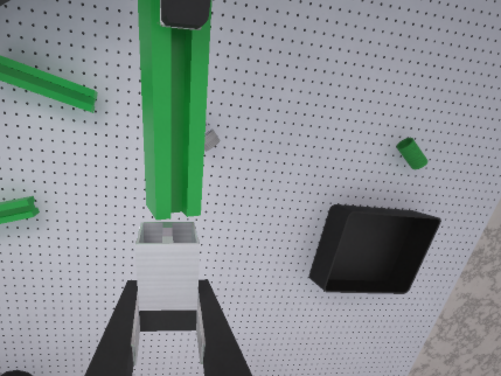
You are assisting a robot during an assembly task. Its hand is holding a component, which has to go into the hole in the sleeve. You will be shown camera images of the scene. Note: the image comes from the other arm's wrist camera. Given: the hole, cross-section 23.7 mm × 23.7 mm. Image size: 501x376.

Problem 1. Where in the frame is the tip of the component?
(172, 210)
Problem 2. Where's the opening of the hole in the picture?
(167, 231)
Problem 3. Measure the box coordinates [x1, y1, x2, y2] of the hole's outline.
[138, 222, 196, 242]
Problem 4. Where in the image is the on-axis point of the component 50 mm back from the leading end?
(172, 89)
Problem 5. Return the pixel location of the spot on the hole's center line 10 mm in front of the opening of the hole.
(167, 210)
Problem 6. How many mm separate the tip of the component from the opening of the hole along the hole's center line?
7 mm
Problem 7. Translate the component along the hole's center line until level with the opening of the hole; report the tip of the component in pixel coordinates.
(172, 223)
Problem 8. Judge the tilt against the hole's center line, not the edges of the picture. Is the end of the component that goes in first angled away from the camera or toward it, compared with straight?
away
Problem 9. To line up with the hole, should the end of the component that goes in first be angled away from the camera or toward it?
toward
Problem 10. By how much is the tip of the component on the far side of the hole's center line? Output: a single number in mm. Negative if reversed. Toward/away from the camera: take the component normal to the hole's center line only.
11
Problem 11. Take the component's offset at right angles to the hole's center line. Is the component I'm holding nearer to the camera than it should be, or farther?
It's farther than it should be.
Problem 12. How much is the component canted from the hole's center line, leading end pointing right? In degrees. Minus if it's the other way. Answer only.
0
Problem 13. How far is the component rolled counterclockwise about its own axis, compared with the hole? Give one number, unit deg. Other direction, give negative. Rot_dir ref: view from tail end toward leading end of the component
16
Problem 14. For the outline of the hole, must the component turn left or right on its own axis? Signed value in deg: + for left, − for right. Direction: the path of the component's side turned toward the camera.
16
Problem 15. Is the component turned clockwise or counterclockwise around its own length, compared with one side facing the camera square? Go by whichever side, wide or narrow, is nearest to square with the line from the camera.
Counterclockwise
